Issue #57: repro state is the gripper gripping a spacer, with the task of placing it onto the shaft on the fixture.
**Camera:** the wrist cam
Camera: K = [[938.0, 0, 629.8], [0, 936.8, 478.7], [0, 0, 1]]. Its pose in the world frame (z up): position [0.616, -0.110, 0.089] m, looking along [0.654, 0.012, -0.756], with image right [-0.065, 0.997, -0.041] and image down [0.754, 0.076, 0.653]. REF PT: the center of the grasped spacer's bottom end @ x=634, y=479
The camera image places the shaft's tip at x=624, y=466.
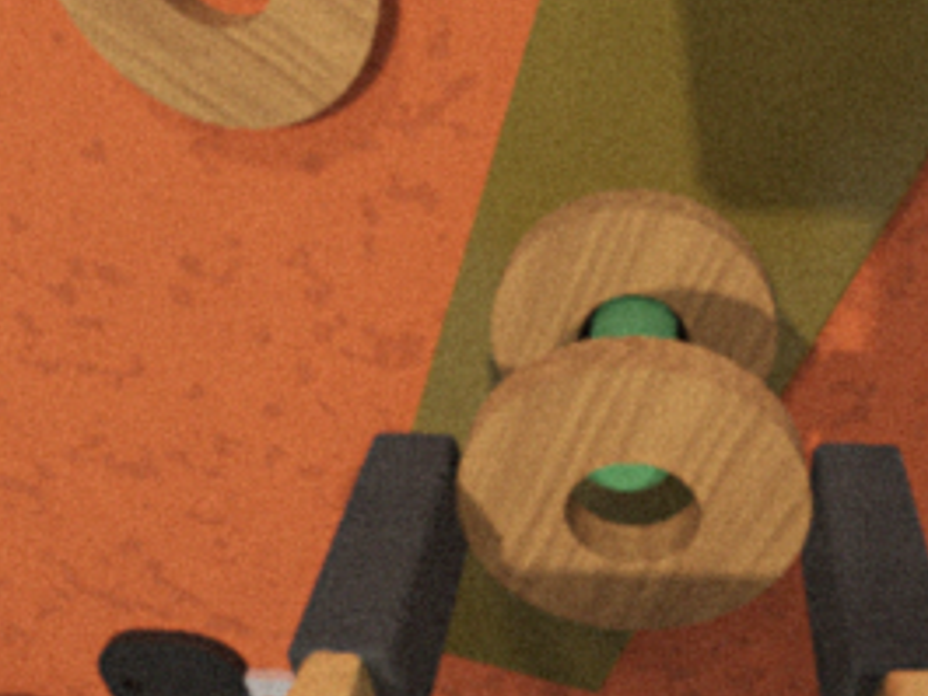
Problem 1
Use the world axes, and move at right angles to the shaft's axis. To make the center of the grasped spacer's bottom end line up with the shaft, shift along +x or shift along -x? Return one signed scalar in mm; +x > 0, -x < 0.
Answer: -1
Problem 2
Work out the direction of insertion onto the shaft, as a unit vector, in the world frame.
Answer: [0.00, 0.00, -1.00]
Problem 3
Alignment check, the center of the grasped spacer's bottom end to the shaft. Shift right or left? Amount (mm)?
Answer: 1 mm left
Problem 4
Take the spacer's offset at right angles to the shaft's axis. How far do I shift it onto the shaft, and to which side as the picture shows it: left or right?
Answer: 1 mm to the left
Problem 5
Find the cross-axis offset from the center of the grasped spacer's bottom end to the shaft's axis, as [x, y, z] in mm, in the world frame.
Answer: [-0.7, -1.1, 0.0]
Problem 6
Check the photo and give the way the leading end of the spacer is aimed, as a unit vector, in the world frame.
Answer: [0.00, 0.00, -1.00]
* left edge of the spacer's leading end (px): x=466, y=468
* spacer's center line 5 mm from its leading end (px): x=632, y=512
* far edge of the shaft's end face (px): x=623, y=489
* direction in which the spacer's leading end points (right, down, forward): [0.04, -0.65, 0.76]
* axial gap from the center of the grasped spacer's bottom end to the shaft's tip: 1 mm
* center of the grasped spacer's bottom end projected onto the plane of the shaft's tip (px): x=634, y=472
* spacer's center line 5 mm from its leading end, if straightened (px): x=632, y=512
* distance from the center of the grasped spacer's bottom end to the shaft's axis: 1 mm
